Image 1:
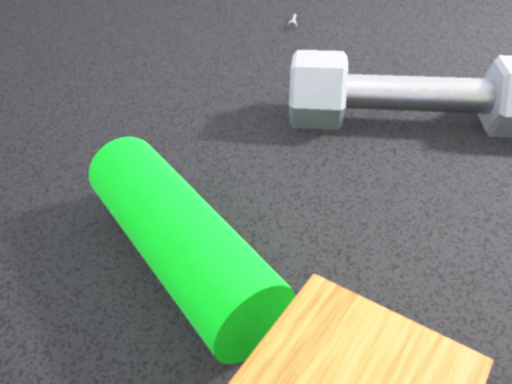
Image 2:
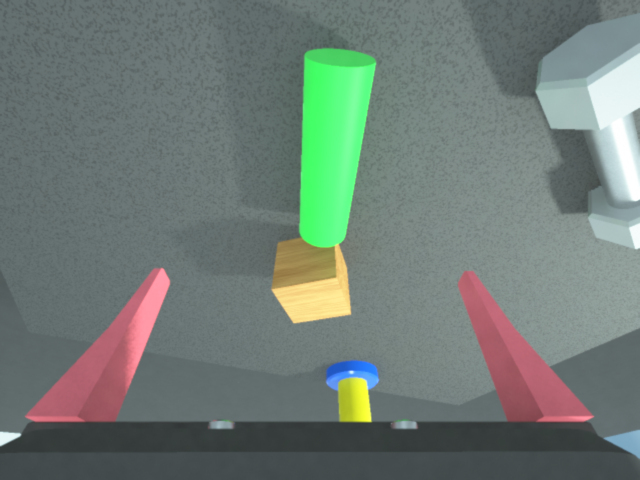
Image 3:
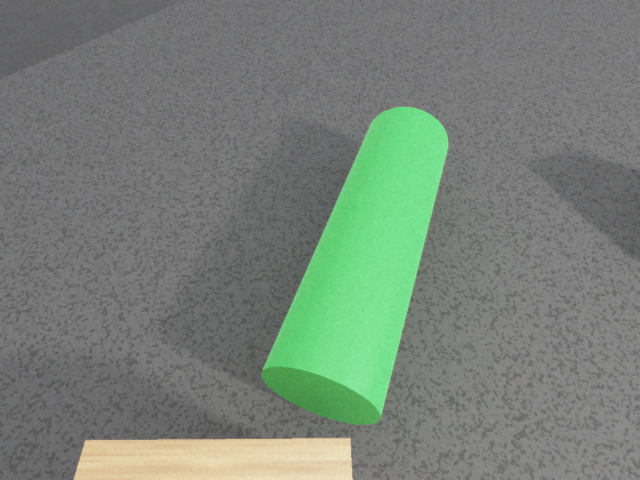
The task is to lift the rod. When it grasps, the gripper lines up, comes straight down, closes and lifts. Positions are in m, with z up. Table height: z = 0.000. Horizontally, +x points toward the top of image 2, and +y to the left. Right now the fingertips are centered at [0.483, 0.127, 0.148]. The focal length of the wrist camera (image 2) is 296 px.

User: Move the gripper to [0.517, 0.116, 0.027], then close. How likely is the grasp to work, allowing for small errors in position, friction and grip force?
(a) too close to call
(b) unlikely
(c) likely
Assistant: a

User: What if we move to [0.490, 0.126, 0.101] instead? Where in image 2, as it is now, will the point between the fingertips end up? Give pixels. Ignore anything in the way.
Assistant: [317, 186]

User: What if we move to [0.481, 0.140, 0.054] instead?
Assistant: [294, 154]

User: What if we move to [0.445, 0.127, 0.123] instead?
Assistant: [316, 285]

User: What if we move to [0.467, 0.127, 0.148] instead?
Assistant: [315, 301]

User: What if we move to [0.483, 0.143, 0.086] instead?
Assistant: [283, 181]

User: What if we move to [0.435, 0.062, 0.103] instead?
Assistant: [427, 266]

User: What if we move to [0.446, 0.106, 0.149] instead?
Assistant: [361, 330]

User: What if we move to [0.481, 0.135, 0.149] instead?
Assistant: [292, 280]
